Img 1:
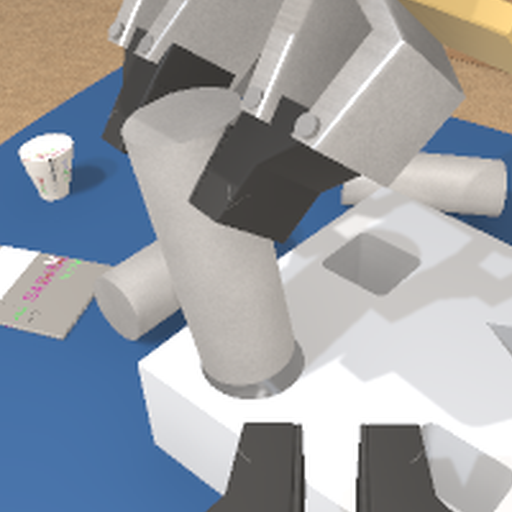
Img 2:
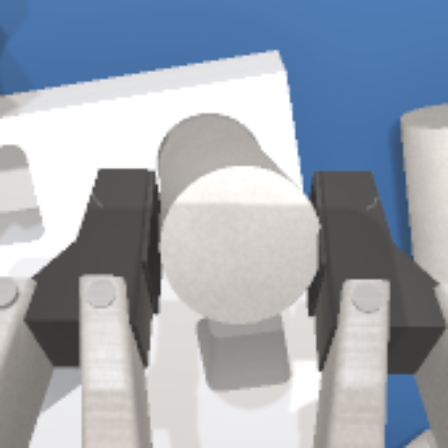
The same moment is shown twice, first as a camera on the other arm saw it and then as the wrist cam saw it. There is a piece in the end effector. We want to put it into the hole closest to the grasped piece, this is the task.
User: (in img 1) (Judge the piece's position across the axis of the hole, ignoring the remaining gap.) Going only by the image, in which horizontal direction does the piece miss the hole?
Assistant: Leftward

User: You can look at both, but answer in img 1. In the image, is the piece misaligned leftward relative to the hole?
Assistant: Yes

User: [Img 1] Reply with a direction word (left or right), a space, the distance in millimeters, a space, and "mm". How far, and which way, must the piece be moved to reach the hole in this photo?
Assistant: right 1.3 mm

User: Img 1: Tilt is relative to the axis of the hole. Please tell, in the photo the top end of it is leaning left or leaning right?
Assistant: left
